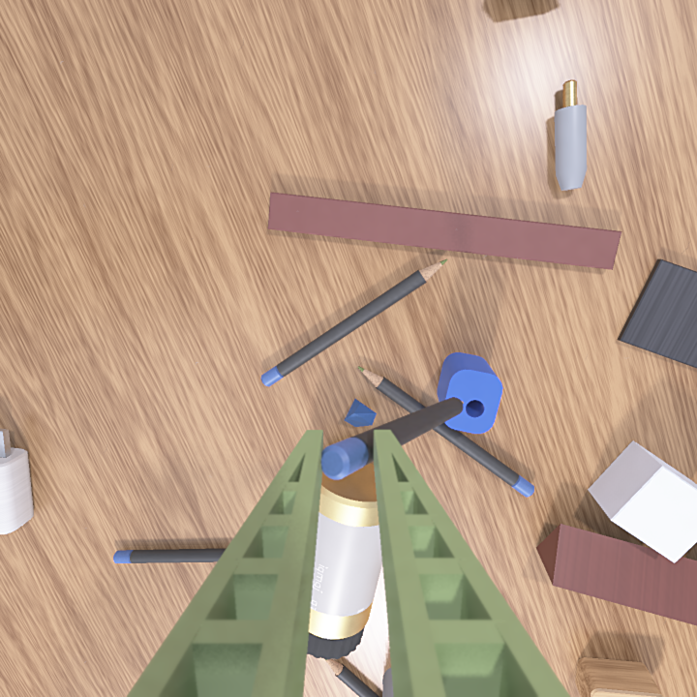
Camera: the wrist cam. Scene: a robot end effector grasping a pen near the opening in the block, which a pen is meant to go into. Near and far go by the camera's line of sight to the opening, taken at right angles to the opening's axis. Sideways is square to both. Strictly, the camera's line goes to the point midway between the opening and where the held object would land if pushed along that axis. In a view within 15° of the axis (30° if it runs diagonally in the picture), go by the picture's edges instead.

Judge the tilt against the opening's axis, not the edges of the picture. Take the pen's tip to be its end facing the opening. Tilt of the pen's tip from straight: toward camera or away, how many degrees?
Away, 19°

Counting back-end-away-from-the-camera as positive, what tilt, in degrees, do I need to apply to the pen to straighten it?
19 degrees

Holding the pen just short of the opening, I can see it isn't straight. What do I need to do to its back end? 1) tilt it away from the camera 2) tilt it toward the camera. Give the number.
1

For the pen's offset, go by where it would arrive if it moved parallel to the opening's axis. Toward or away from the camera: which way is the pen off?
Toward the camera

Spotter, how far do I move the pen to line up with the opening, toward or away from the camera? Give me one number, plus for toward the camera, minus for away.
-8.5 mm

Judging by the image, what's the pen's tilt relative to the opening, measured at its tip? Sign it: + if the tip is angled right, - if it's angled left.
15°

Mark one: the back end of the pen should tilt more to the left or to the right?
right

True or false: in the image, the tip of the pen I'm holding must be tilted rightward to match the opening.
False

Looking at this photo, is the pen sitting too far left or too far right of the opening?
It's sitting too far left.

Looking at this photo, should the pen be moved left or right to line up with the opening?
It should be moved right.

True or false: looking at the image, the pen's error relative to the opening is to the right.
False
